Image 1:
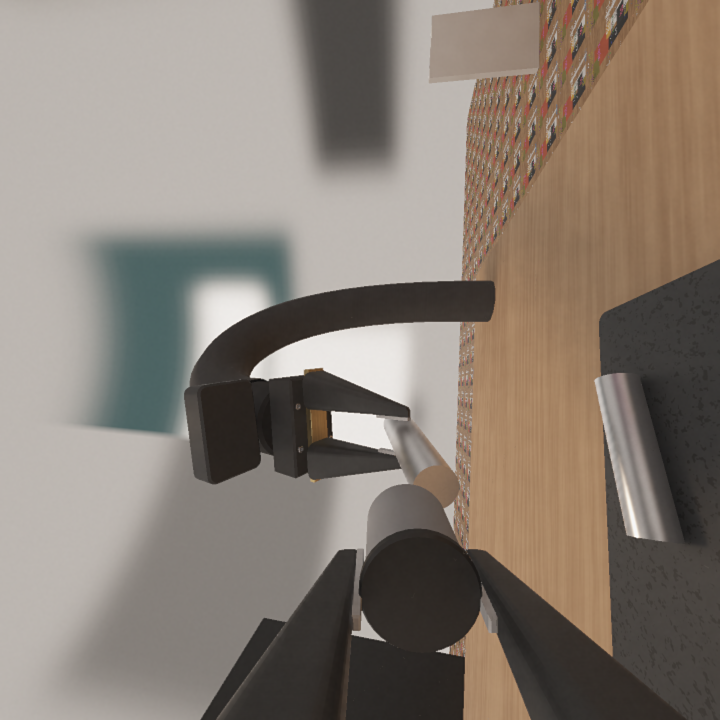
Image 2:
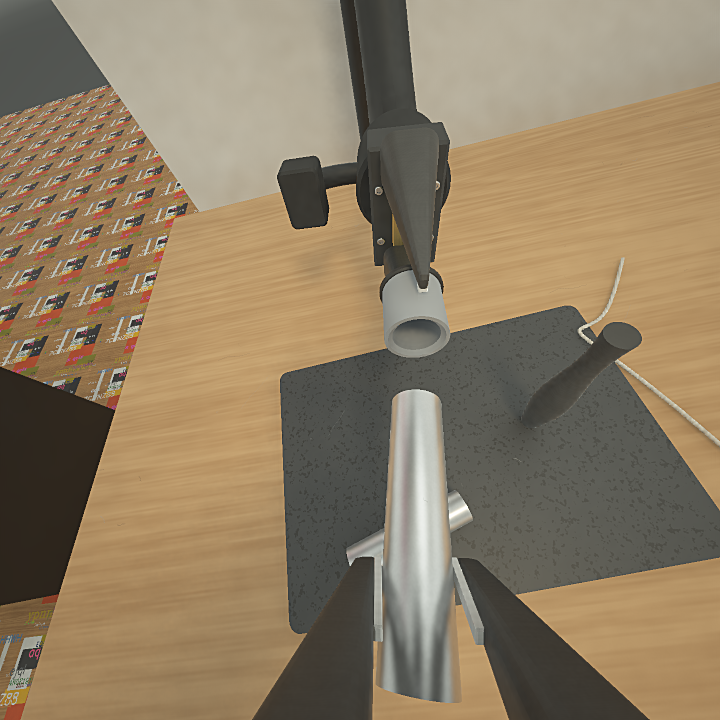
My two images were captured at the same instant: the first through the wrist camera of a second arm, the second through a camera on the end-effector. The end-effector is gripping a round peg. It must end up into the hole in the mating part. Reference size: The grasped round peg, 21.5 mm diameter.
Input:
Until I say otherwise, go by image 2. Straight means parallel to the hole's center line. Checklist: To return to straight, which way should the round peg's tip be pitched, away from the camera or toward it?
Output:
The tip should be pitched 7° toward the camera.
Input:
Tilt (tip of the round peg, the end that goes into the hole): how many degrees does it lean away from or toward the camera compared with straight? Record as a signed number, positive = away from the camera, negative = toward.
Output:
7°
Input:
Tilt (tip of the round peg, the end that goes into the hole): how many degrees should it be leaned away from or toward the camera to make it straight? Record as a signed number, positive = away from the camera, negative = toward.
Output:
-7°
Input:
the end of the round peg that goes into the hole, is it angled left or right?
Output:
right
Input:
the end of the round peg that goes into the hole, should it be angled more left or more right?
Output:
left
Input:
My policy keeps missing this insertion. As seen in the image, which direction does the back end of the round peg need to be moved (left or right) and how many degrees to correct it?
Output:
Right, 5 degrees
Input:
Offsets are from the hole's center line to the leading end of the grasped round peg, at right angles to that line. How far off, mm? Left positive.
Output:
3 mm
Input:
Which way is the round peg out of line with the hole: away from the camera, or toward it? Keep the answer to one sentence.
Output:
It is out of line away from the camera.
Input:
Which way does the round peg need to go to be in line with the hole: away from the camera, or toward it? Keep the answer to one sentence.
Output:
It needs to go toward the camera.
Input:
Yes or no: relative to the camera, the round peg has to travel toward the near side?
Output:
Yes
